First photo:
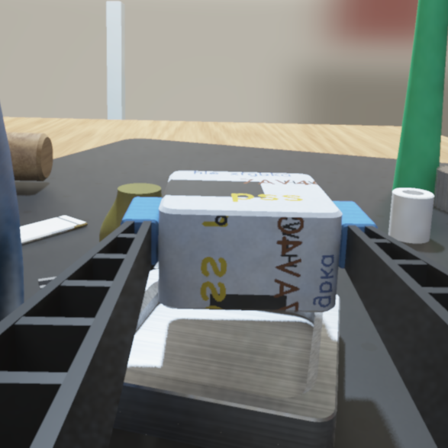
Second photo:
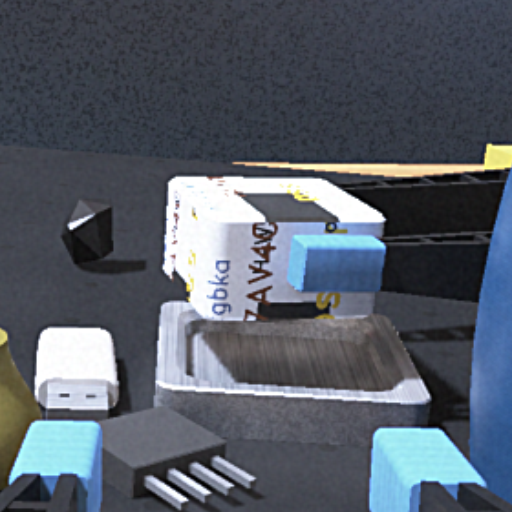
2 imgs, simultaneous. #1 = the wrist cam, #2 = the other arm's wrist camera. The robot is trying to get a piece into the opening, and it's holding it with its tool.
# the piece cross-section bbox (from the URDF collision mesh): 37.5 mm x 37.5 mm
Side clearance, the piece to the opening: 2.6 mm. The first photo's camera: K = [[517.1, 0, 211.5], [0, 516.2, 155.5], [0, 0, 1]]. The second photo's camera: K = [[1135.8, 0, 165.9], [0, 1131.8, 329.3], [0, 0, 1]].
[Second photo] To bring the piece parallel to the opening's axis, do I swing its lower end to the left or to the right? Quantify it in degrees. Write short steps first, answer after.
Lower end at (263,292)
20 mm back along its center line: (272,202)
If it were straight, that would be at (272,202)
The difference has a component of 0.0 px to the right
At about 4.73 px/mm, that's 0.0 / 4.73 = 0.0 mm
Its top leans asin(0.0 / 20) = 0° that way
Answer: 0°
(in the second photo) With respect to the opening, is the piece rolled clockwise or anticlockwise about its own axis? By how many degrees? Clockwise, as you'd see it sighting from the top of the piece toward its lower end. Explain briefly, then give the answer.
Across its lower end, its midline runs from (184,293) to (340,291)
Matched to the opening, that would run from (181,287) to (345,297)
So it's rolled about 15° anticlockwise
Answer: 15° anticlockwise
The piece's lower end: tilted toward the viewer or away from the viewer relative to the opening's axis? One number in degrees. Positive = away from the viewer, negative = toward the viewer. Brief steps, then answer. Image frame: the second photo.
Lower end at (263,292)
20 mm back along its center line: (272,202)
If it were straight, that would be at (272,202)
The difference has a component of 0.0 px toward the viewer
At about 1.04 px/mm, that's 0.0 / 1.04 = 0.0 mm
Its top leans asin(0.0 / 20) = 0° that way
Answer: 0
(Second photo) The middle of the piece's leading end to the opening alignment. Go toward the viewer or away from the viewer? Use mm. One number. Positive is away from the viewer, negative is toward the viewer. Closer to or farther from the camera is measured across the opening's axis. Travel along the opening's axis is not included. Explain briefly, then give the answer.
The second photo: lower end at (263,292), opening at (284,346)
The first photo: lower end at (242,275), opening at (220,324)
Let g be the gap along the axis, d the offset away from the second photo's camera, and s the offset to the right in the second photo
s ≈ -5.6 mm
In the second photo it looks 11.2 mm out along the axis: 0.94 g + 0.34 d = 11.2
In the first photo it looks 4.9 mm across the axis (right is positive): 0.95 d - 0.32 s = 4.9
Solving: g = 10.7 mm, d = 3.3 mm
Answer: -3.3
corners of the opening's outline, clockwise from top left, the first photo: (164,277), (316,297), (304,396), (95,358)
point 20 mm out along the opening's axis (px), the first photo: (222,244)
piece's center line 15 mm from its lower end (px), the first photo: (244,215)
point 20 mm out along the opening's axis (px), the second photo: (293,258)
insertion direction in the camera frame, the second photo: [-0.06, 0.94, 0.33]
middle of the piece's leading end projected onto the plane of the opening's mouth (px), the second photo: (259,338)
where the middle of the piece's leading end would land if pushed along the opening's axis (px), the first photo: (240,316)
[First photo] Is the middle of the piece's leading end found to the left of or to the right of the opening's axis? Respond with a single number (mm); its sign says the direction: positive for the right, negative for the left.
+4.9
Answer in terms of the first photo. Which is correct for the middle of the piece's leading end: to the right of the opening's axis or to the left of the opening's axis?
right
